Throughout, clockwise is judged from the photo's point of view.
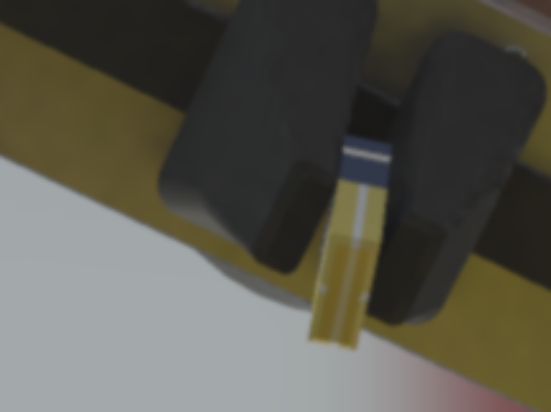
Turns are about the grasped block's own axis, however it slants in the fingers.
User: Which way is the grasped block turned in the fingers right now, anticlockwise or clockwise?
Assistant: Anticlockwise
